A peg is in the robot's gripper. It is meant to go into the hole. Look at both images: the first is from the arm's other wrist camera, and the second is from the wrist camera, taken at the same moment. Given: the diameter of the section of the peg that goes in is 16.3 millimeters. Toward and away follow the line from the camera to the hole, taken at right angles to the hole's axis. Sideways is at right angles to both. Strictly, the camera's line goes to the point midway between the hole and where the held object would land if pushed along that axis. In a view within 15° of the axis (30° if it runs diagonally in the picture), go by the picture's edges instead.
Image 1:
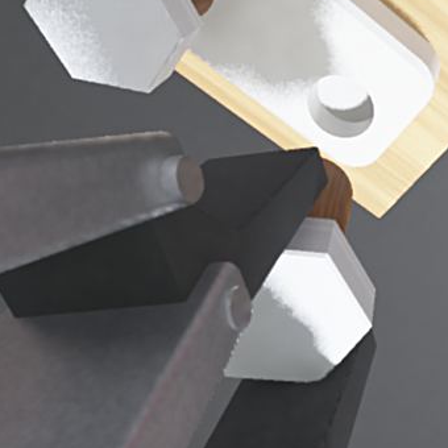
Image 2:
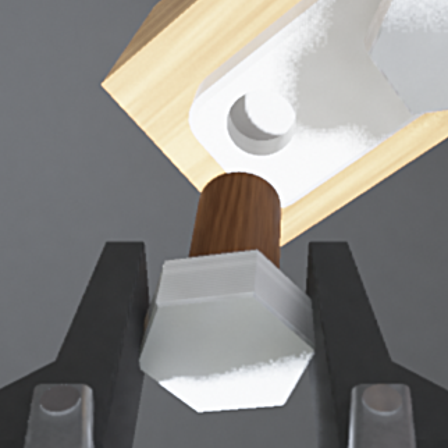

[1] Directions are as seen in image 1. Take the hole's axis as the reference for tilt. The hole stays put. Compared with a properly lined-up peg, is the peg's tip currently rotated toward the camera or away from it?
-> The tip is rotated 5° away from the camera.
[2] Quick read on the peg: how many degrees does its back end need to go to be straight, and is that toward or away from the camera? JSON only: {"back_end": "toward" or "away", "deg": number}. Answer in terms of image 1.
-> {"back_end": "away", "deg": 5}
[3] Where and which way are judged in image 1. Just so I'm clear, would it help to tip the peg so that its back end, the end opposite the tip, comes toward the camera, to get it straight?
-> No
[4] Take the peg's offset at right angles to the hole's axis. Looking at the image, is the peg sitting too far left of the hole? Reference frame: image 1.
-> No
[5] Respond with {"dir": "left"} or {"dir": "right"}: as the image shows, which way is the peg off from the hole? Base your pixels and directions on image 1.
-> {"dir": "right"}
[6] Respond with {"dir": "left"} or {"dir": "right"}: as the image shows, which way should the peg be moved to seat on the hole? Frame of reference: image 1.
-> {"dir": "left"}
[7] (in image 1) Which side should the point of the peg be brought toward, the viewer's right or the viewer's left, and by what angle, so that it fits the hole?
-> The viewer's right, 6°
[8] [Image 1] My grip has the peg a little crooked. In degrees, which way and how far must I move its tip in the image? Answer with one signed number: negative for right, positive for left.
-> -6°
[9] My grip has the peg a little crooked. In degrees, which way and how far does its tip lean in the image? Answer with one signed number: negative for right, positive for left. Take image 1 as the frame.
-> 6°
